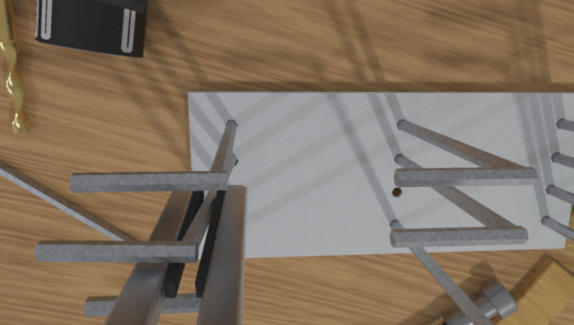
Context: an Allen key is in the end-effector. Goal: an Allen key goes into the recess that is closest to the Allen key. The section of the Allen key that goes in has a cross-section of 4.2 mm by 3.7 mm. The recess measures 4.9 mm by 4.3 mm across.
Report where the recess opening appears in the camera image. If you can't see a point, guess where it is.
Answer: (232, 161)
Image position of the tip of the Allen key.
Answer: (231, 158)
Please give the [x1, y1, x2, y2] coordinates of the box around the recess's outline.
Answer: [226, 155, 238, 166]
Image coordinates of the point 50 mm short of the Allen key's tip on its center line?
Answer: (211, 199)
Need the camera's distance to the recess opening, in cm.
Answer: 16.9 cm
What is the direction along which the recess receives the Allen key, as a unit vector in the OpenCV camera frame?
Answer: [-0.09, -0.23, 0.97]
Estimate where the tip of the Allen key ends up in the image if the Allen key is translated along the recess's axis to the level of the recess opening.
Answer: (232, 157)
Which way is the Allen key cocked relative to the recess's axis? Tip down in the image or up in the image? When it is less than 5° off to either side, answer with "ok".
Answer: ok
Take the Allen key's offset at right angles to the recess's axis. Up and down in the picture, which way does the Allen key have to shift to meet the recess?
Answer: Down
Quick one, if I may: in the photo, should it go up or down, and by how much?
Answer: Down, 2 mm
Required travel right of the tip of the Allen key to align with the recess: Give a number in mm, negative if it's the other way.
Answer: 0
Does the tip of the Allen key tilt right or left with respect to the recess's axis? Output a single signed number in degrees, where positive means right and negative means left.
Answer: 4
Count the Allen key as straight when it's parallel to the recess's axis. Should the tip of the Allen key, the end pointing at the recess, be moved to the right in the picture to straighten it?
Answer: No
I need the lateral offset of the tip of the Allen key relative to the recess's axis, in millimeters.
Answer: 2 mm
